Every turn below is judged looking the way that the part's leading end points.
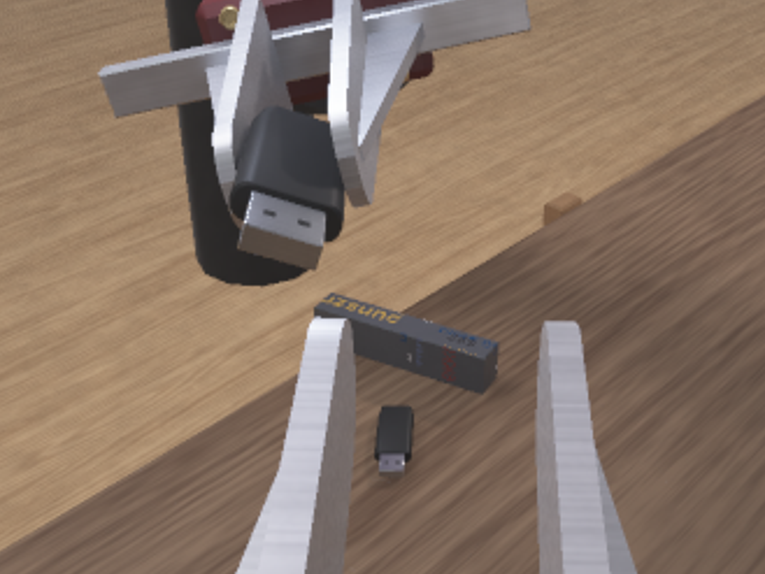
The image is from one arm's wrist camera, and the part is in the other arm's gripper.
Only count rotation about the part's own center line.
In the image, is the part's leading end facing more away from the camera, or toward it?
toward

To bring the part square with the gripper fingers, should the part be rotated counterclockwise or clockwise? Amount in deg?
30.8° clockwise

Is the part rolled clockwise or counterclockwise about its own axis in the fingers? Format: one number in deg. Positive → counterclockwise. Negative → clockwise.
30.8
